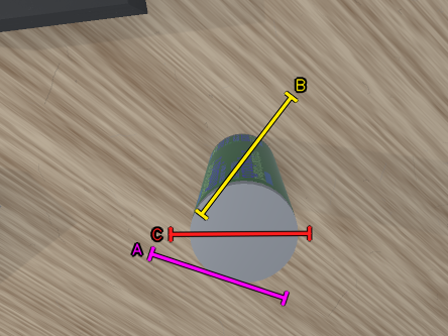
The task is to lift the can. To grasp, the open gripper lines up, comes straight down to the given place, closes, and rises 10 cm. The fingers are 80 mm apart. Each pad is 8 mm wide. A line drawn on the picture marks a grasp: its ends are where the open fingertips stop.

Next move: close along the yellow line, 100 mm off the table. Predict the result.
A finger hits the can on the way in.
